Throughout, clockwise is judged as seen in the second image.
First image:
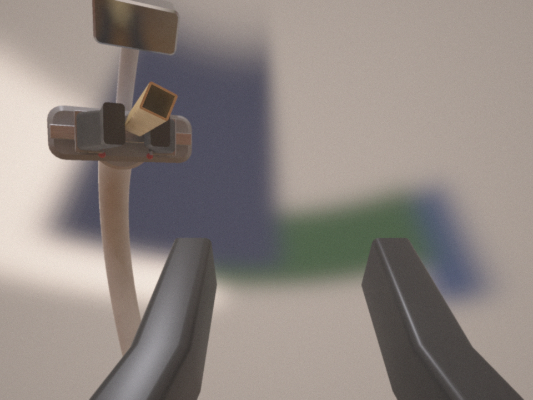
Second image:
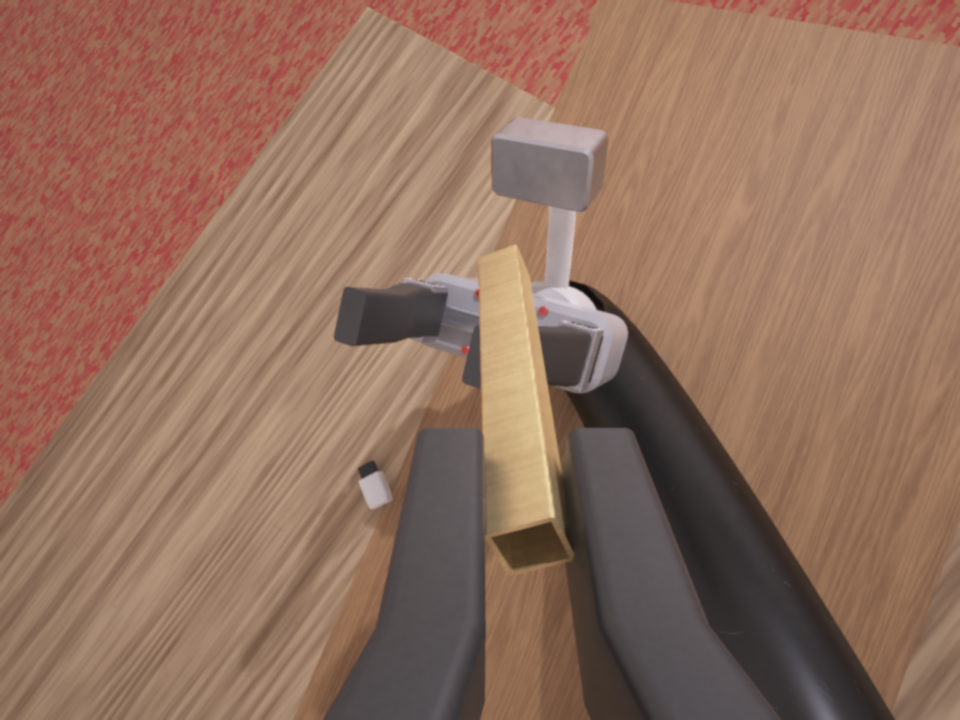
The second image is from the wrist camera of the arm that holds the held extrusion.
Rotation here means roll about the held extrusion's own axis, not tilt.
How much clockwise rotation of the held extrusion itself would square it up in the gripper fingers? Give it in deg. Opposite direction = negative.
+22
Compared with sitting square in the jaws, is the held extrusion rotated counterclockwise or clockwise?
counterclockwise
